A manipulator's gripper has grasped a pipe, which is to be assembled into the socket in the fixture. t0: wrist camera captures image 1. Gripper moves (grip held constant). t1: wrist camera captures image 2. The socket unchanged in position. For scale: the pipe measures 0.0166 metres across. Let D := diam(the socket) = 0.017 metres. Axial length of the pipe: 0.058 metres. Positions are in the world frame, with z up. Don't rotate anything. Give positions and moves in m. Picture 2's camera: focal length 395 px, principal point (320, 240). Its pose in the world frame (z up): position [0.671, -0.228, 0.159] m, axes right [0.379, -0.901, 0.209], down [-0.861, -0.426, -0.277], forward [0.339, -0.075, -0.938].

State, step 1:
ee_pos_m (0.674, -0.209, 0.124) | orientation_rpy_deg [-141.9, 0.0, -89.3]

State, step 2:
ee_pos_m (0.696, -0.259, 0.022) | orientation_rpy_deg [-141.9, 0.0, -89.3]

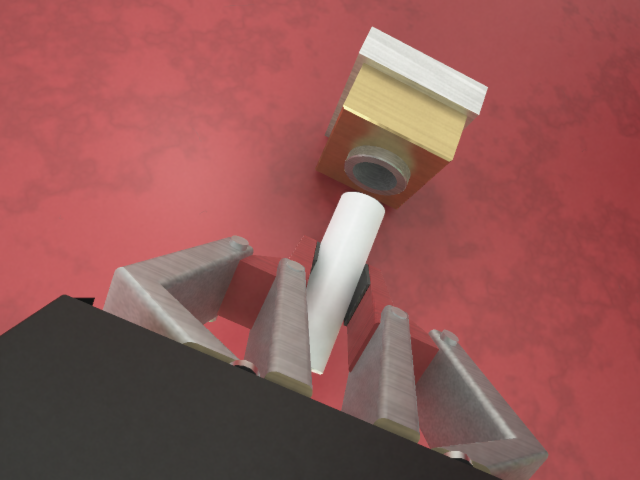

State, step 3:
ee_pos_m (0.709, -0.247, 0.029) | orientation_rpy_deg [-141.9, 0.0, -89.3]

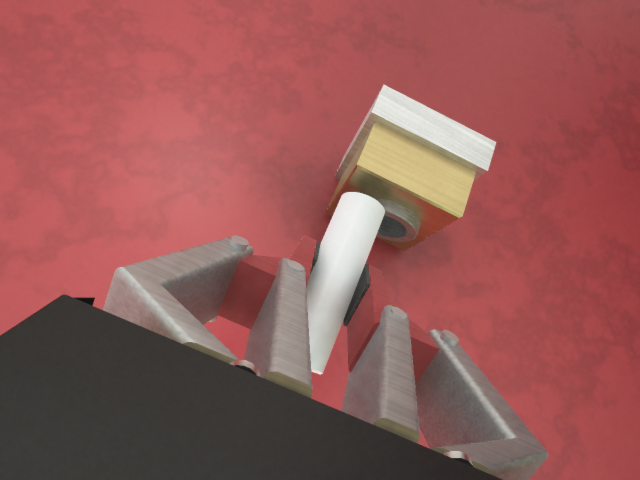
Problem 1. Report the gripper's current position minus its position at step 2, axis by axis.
(0.013, 0.012, 0.007)
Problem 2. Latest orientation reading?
[-141.9, 0.0, -89.3]
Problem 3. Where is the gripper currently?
(0.709, -0.247, 0.029)
